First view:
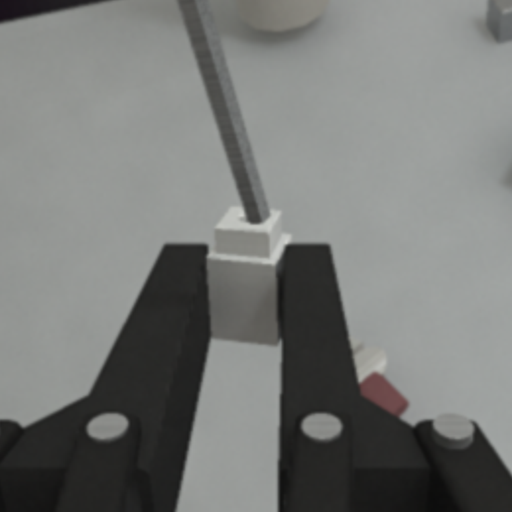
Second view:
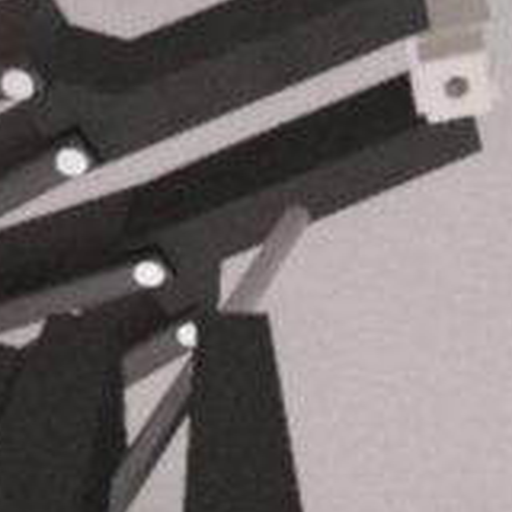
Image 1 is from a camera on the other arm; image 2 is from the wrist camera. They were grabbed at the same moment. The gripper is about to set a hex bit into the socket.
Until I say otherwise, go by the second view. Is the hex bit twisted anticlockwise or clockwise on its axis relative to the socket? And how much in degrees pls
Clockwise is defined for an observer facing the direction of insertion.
Unclear from this view: probably between 9 degrees clockwise and 20 degrees anticlockwise. A closer look or another angle would help.

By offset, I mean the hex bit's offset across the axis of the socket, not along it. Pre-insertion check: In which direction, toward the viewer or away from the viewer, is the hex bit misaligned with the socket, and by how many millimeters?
Away from the viewer, 12 mm

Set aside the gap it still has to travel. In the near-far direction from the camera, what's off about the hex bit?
It's too far from the camera.

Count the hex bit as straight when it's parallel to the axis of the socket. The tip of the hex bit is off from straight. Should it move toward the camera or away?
toward

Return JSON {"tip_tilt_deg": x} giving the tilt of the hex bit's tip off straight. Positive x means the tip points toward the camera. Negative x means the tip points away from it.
{"tip_tilt_deg": -6}

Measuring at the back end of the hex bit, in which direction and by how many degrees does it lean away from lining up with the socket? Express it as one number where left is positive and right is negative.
+17°

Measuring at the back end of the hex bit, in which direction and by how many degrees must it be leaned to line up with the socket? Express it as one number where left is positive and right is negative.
-17°
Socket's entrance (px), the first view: [248, 217]
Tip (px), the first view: [258, 217]
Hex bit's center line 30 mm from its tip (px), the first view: [199, 22]
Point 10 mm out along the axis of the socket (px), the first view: [246, 167]
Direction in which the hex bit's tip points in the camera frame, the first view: [0.20, 0.74, 0.65]
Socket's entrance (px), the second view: [456, 87]
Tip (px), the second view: [297, 215]
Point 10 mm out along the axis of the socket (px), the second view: [462, 123]
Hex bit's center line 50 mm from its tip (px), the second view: [159, 429]
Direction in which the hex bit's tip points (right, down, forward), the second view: [0.34, -0.56, 0.76]
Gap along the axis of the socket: 12 mm
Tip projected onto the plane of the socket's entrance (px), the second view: [299, 170]
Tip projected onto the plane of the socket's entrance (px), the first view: [261, 289]
